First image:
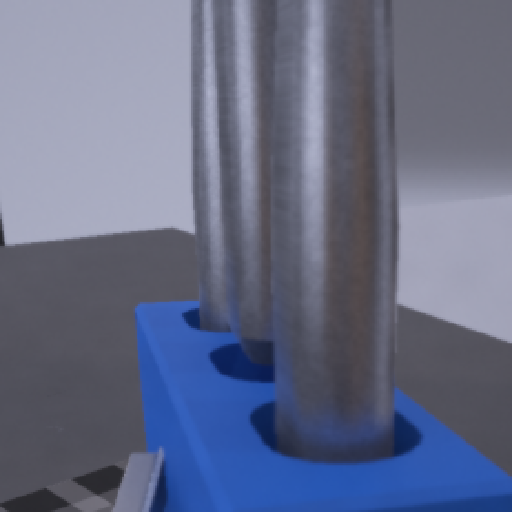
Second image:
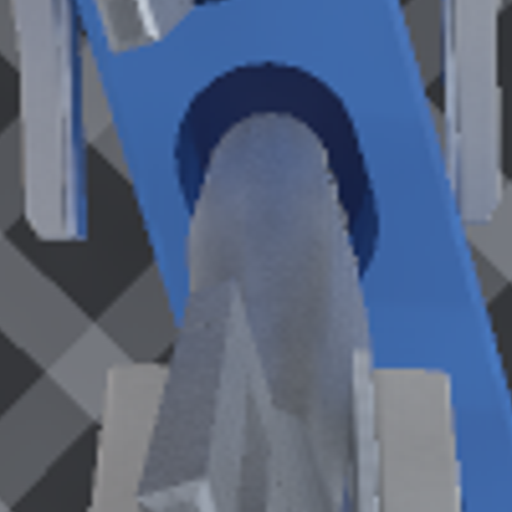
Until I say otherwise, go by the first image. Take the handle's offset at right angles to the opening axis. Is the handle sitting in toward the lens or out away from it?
out
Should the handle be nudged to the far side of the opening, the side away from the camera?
No
